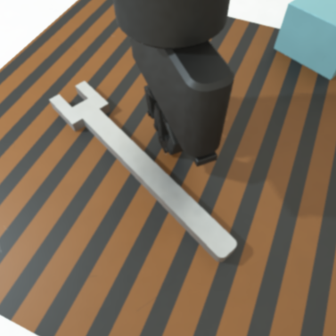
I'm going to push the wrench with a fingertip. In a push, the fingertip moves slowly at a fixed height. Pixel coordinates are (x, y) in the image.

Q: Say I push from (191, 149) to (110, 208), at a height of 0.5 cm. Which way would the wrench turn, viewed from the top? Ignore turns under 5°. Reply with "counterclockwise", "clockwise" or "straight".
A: clockwise
